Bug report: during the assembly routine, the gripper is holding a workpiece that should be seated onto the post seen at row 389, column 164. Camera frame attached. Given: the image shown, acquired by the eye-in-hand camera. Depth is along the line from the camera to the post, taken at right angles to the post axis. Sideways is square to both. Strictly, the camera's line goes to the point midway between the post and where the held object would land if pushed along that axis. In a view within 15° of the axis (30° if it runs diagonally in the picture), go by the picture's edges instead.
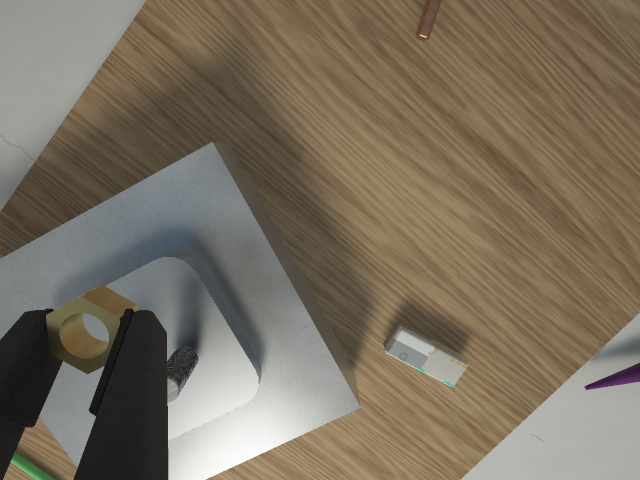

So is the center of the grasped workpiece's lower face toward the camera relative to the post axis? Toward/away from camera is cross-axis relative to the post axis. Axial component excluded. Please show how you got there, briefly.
Leading end at (105, 320), post at (164, 389)
Gap along the axis ≈ 26.1 mm
Pushed straight on, it lands at (151, 286)
Its miss has a component of 72.9 px toward the camera
Scale that way ≈ 2.9 px/mm
Offset = 72.9 / 2.9 = 25.1 mm
So: yes
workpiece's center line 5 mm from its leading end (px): (93, 329)
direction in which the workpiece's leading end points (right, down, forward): [0.00, -0.20, 0.98]
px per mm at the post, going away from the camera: 2.8
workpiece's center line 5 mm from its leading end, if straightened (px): (93, 329)
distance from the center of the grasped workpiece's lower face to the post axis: 35.3 mm
